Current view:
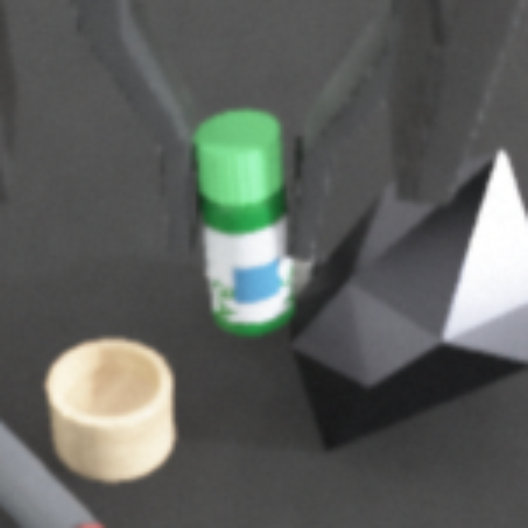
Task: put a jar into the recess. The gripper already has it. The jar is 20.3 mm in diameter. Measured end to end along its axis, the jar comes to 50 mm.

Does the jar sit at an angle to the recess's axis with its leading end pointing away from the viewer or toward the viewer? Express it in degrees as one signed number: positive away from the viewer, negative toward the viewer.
-3
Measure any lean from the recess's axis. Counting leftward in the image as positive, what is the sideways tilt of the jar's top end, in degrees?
6°
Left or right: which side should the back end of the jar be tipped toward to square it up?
Right
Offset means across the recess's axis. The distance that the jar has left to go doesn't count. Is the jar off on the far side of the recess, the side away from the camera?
Yes
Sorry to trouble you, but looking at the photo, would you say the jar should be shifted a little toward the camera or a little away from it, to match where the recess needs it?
toward
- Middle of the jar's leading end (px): (254, 316)
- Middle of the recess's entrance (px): (109, 381)
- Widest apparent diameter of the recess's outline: 105 px
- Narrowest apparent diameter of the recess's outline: 72 px
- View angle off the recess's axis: 48°
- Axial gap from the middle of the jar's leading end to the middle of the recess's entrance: 10.7 mm
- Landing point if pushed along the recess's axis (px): (252, 348)
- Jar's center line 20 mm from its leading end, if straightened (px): (257, 250)
